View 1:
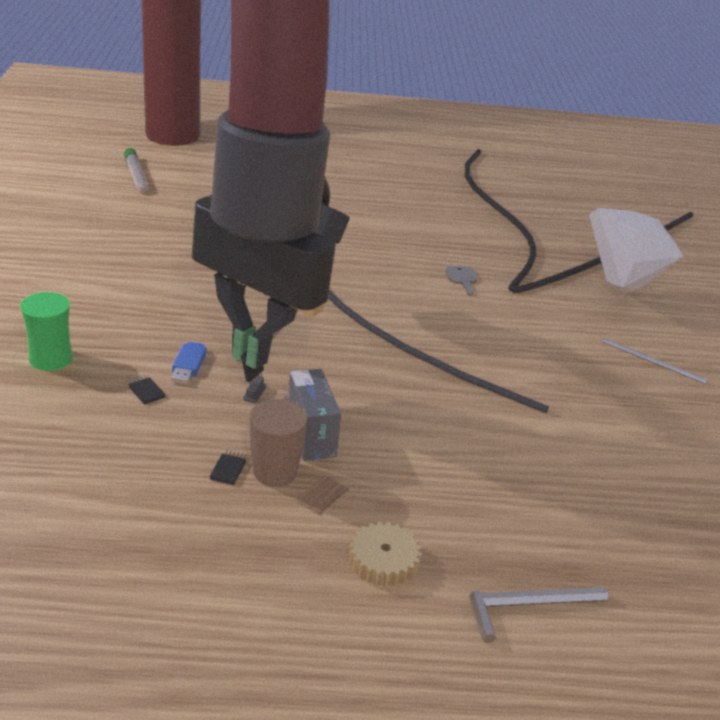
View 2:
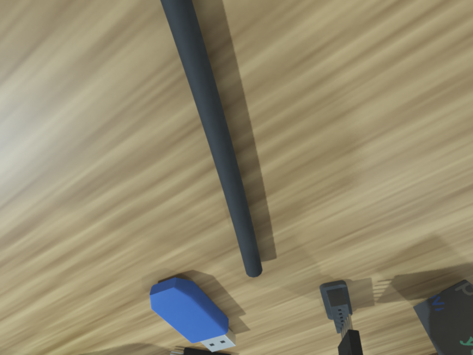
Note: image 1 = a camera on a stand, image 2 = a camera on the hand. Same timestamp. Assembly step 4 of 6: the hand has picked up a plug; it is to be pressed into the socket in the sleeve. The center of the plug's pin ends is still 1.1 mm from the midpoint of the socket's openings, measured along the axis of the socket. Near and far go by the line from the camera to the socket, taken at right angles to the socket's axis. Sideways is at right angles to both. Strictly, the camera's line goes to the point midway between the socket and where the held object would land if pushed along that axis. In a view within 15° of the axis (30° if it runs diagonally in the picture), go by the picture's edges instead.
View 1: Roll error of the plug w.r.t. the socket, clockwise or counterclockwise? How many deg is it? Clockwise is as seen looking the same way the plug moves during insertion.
clockwise, 18°
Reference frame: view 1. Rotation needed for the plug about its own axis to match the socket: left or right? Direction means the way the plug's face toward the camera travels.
right
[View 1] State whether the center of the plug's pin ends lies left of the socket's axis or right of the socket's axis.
right
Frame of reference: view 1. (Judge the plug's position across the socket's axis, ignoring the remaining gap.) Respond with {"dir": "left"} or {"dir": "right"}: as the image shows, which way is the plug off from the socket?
{"dir": "right"}
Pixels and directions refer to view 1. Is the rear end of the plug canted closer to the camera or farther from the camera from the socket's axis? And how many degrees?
closer, 2°
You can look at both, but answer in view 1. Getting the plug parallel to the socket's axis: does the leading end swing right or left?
left
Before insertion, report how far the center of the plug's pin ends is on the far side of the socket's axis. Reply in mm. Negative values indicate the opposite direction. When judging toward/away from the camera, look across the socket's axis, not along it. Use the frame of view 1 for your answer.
0
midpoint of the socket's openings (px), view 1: (255, 383)
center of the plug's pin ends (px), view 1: (256, 382)
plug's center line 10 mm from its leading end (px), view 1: (254, 371)
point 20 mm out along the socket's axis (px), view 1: (256, 360)
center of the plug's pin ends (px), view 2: (345, 321)
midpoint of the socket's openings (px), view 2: (342, 319)
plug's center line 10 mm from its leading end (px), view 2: (349, 351)
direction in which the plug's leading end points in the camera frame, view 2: [0.11, -0.66, 0.75]
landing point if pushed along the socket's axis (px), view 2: (344, 319)
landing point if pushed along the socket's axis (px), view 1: (256, 383)
